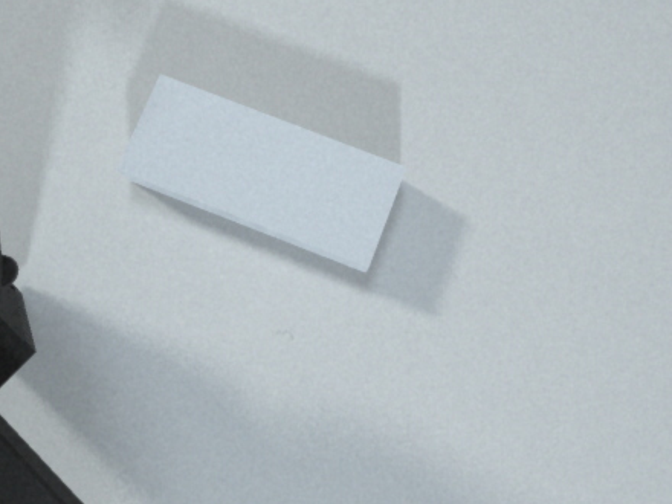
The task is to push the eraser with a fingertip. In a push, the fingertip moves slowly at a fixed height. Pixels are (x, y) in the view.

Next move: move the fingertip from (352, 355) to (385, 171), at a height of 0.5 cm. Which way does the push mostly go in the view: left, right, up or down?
up

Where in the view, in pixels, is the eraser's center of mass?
(263, 174)

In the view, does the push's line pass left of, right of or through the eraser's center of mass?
Right of it

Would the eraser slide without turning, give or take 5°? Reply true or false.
false
